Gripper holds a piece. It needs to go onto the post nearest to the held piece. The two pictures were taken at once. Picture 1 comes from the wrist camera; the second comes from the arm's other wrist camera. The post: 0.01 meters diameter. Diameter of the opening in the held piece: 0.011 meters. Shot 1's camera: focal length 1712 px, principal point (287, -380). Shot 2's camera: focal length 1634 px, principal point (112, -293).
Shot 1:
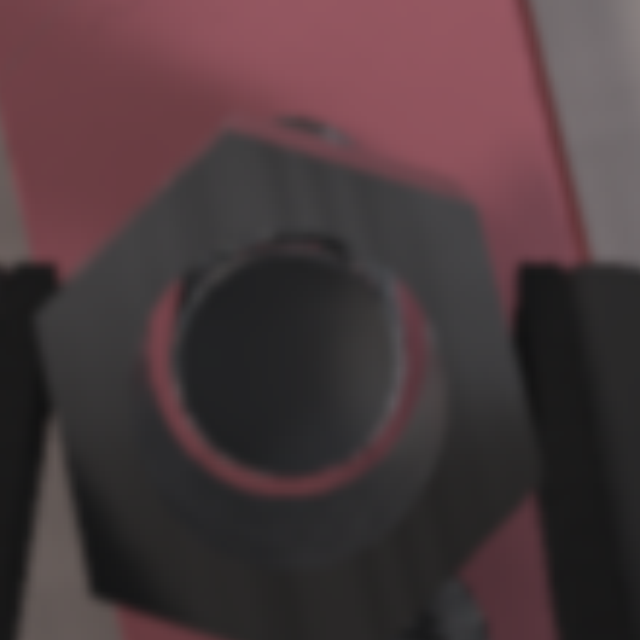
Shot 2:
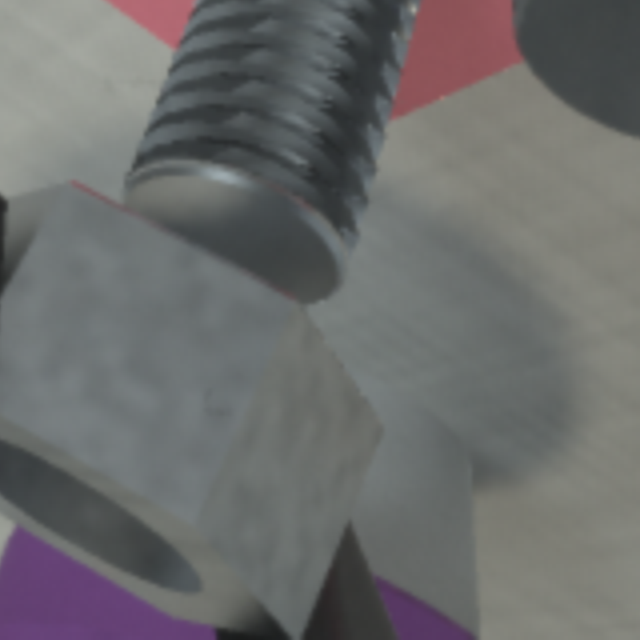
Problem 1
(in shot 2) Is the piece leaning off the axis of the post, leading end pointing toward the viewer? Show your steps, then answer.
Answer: If it were straight, the piece would be seen about 64° from end-on
It's seen about 73° from end-on
Its rear end leans 73 - 64 = 9° away from the viewer, so its leading end points toward the viewer
Answer: yes

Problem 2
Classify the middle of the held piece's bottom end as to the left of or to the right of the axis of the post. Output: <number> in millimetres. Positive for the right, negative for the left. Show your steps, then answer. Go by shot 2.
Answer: Leading end at (172, 307), post at (229, 243)
Gap along the axis ≈ 2.7 mm
Pushed straight on, it lands at (193, 248)
Its miss has a component of 32.7 px to the left
Scale that way ≈ 24.83 px/mm
Offset = 32.7 / 24.83 = 1.3 mm
Answer: -1.3

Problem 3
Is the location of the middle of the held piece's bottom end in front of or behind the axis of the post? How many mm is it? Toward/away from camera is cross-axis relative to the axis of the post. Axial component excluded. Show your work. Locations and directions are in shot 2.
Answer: Shot 2: leading end at (172, 307), post at (229, 243)
Shot 1: leading end at (288, 345), post at (287, 365)
Let g be the gap along the axis, d the offset away from shot 2's camera, and s the offset to the right in shot 2
s ≈ -1.3 mm
In shot 2 it looks 3.1 mm out along the axis: 0.88 g + 0.47 d + 0.01 s = 3.1
In shot 1 it looks -0.7 mm out along the axis: 0.39 g - 0.68 d + 0.62 s = -0.7
Solving: g = 2.8 mm, d = 1.4 mm
Answer: behind, 1.4 mm

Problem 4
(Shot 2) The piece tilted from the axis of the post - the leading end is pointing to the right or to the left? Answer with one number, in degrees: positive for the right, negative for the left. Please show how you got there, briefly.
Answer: Leading end at (172, 307)
10 mm back along its center line: (50, 550)
If it were straight, that would be at (86, 557)
The difference has a component of 37.1 px to the left
At about 27.91 px/mm, that's 37.1 / 27.91 = 1.3 mm
Its rear end leans asin(1.3 / 10) = 7° that way, so its leading end points to the right
Answer: 7
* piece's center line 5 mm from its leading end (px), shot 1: (288, 374)
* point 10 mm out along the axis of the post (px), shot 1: (284, 486)
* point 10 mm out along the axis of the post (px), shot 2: (150, 483)
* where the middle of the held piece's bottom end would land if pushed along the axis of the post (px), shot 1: (288, 318)
